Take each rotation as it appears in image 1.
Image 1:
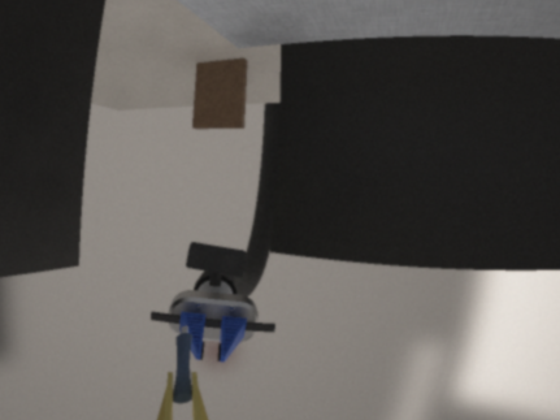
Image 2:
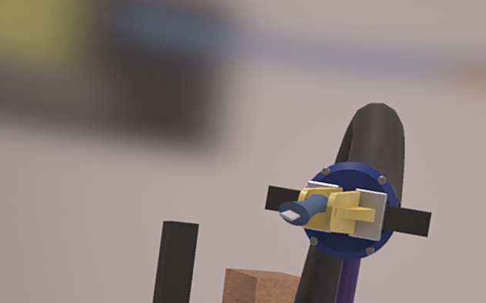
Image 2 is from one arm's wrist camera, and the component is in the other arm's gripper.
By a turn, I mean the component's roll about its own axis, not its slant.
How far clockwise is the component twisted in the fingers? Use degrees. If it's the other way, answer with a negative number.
-17.8
